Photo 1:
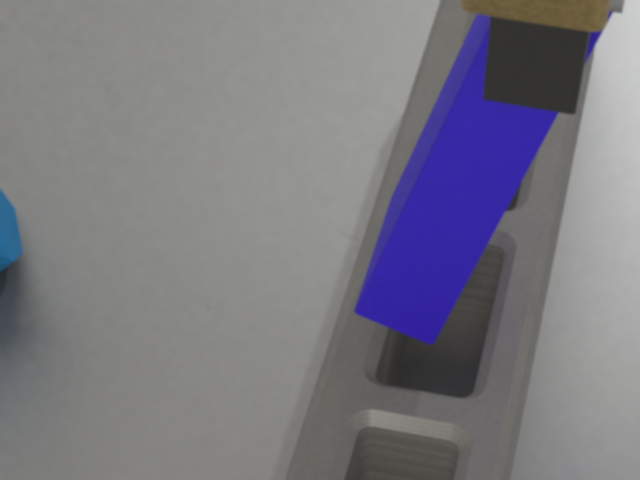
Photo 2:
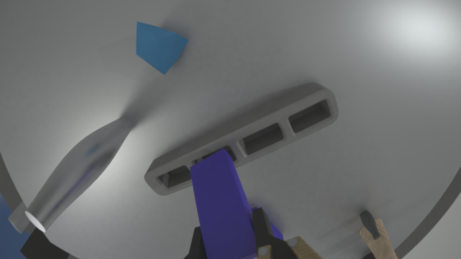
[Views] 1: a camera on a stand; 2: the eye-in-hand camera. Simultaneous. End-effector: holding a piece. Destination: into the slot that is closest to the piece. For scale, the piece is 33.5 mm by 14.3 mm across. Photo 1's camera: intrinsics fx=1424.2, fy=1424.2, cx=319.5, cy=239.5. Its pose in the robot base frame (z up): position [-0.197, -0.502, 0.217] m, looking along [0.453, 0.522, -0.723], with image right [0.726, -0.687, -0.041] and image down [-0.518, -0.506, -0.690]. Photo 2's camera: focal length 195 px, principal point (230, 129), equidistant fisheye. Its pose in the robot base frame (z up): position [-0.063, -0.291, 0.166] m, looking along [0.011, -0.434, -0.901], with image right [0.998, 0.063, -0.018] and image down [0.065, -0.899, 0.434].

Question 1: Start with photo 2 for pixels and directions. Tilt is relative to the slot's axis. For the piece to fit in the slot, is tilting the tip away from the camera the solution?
Yes
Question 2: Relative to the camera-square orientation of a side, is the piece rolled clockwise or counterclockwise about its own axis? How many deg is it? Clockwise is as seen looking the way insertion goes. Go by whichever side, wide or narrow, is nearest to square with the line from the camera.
21 degrees counterclockwise
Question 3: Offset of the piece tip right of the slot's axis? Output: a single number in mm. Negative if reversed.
-3
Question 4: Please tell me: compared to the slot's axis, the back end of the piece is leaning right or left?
right
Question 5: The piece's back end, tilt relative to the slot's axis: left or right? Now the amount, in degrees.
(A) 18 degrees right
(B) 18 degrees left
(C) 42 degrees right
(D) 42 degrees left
A
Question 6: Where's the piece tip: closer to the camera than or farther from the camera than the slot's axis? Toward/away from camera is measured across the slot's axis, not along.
closer
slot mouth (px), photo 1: (442, 304)
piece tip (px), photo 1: (411, 267)
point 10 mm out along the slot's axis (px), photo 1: (443, 266)
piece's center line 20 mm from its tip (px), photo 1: (453, 183)
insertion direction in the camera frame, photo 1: [0.04, 0.69, 0.72]
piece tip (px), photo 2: (210, 162)
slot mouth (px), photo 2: (214, 161)
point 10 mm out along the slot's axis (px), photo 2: (213, 168)
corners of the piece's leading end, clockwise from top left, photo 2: (189, 167), (223, 148), (231, 157), (198, 175)
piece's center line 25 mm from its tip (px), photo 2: (216, 186)
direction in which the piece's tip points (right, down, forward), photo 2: [-0.26, -0.60, 0.76]
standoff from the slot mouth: 8 mm
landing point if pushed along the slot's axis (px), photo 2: (211, 157)
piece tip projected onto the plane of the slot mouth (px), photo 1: (411, 298)
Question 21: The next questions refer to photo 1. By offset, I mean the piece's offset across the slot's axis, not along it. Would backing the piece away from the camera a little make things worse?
Yes
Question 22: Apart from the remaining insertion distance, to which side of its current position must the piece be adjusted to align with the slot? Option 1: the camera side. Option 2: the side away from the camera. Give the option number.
1
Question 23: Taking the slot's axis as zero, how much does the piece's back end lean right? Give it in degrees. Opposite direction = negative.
20
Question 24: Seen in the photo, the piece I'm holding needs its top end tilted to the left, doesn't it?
Yes
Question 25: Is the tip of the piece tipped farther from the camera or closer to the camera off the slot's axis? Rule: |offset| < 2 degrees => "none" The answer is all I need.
closer
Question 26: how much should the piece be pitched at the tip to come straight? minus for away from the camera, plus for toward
-5°
